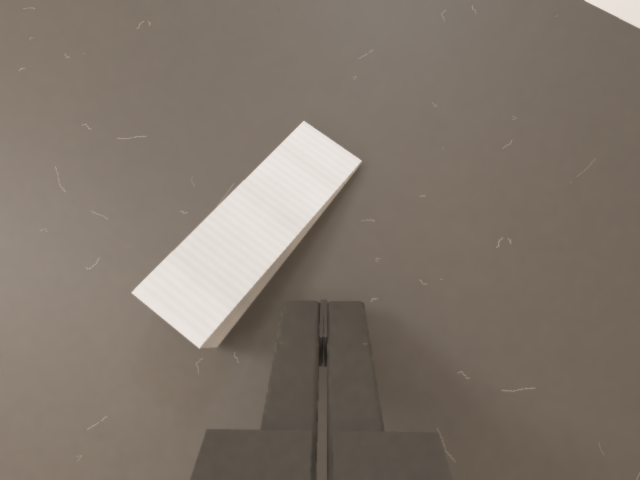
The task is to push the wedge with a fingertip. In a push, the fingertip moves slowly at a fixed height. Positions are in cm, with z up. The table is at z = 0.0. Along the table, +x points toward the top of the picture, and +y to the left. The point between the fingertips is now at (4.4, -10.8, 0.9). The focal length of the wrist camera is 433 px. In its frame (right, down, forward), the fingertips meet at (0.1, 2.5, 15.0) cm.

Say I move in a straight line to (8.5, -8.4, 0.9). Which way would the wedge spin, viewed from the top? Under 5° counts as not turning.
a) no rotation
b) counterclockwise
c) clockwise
b

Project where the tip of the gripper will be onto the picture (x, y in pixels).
(258, 201)

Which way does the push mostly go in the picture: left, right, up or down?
up

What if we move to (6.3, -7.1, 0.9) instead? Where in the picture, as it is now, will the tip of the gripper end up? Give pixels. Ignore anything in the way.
(220, 260)

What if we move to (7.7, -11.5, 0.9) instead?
(343, 221)
